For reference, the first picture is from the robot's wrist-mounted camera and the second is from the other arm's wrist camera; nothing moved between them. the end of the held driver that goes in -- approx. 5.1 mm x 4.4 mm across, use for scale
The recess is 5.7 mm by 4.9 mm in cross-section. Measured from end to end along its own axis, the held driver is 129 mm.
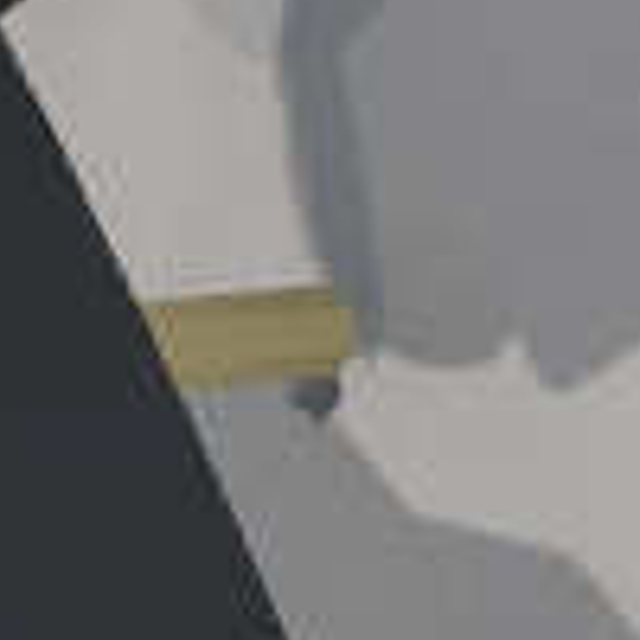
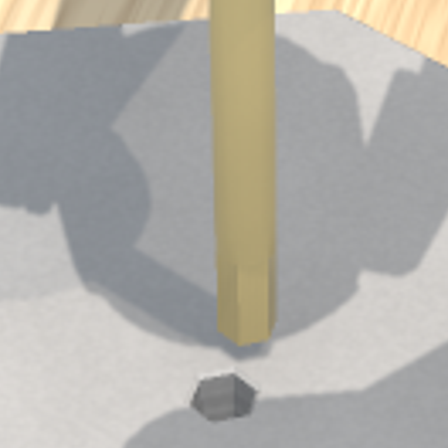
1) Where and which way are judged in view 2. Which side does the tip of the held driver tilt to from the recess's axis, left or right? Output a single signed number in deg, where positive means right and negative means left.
0

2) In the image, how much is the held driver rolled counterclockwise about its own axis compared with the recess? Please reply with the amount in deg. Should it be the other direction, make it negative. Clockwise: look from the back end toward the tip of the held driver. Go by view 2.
1

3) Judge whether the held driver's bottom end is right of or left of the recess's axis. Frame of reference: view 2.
right

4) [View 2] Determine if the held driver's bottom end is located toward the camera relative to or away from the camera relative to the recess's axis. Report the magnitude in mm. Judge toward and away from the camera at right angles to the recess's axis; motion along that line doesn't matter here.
5 mm away

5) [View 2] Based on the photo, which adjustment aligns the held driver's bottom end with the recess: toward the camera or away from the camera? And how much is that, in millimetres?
5 mm toward
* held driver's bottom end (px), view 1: [334, 329]
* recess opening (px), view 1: [309, 374]
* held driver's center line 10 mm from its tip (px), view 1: [202, 342]
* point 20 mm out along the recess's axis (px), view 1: [44, 403]
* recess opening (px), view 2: [223, 394]
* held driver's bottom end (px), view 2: [247, 327]
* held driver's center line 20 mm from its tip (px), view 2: [244, 155]
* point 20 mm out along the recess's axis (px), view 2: [219, 224]
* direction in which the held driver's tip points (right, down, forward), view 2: [-0.10, 0.75, 0.66]
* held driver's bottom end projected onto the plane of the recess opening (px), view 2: [248, 345]
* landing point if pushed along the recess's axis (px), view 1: [362, 327]
